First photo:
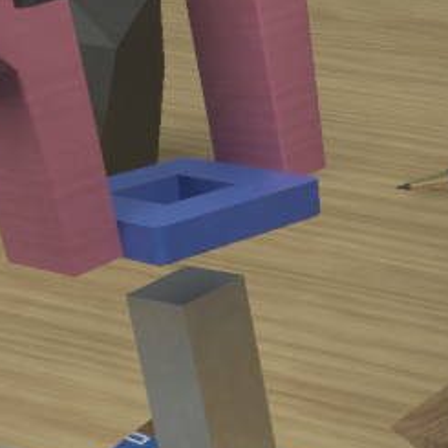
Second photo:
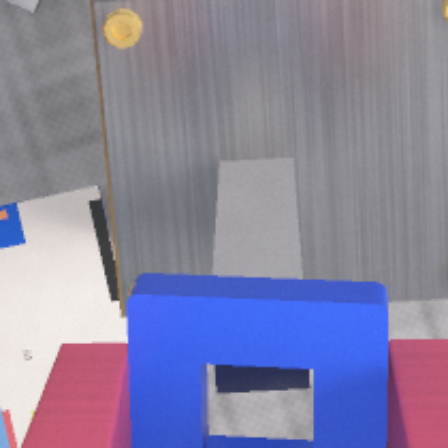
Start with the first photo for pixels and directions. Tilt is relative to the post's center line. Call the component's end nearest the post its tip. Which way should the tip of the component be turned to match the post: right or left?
Right
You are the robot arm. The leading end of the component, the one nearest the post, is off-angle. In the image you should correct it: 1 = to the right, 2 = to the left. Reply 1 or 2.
1
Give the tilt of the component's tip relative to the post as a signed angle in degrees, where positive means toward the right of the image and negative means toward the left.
-5°
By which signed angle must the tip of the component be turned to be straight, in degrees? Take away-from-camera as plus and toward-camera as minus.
+2°
